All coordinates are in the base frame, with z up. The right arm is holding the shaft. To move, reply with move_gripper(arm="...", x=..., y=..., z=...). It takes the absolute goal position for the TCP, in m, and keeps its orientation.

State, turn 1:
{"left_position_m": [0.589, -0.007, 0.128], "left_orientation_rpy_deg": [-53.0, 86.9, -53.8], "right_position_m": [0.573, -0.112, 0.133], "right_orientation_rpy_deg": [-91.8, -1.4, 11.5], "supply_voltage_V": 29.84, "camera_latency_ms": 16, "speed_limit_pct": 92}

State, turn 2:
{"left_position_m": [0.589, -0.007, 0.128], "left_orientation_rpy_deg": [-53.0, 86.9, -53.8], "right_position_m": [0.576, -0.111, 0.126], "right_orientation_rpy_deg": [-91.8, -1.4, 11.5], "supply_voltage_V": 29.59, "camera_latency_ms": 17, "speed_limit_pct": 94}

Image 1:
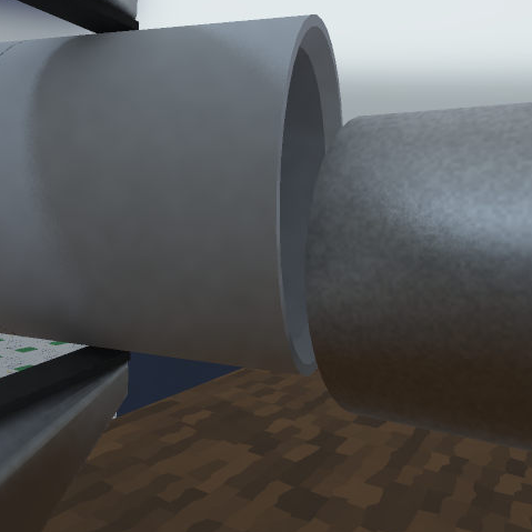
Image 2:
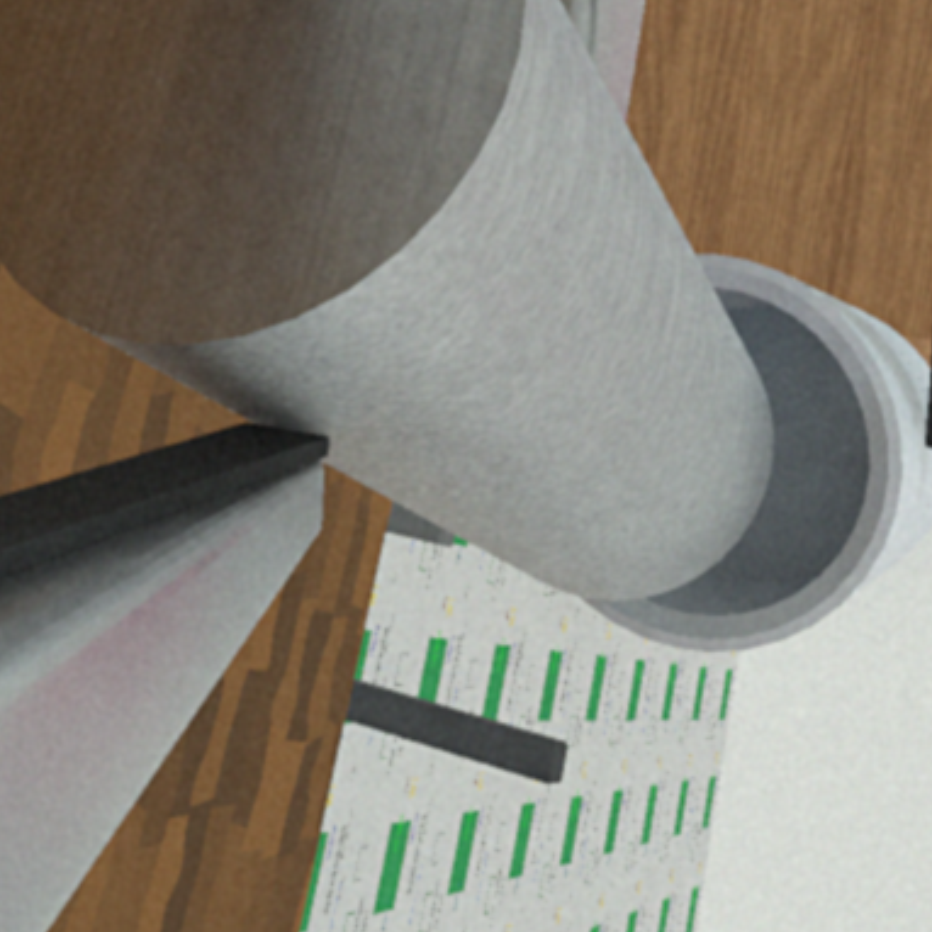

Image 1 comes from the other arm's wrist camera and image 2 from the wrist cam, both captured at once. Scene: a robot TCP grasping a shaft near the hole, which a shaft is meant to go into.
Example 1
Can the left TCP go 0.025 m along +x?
move_gripper(arm="left", x=0.614, y=-0.007, z=0.128)
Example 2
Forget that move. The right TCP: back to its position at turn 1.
move_gripper(arm="right", x=0.573, y=-0.112, z=0.133)
